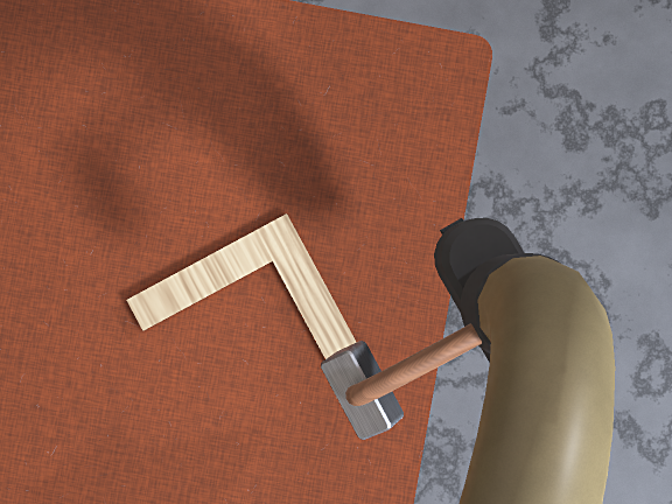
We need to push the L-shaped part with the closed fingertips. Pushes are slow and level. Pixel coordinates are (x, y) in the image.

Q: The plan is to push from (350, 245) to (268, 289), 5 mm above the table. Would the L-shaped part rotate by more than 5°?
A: No

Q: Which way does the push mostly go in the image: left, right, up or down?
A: left
